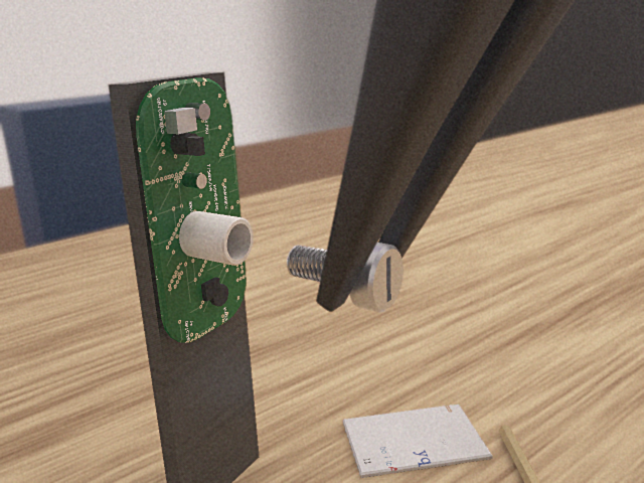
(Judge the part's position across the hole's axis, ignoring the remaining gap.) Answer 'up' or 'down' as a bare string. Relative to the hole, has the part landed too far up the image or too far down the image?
down

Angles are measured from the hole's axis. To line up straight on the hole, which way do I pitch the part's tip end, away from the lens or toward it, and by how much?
Toward the lens, 3°

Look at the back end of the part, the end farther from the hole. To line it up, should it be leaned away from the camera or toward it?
Away

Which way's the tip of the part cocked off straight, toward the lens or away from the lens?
Away

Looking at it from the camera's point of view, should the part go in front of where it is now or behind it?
front

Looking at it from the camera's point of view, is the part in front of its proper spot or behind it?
behind

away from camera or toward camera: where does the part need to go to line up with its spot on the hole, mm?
toward camera, 1 mm
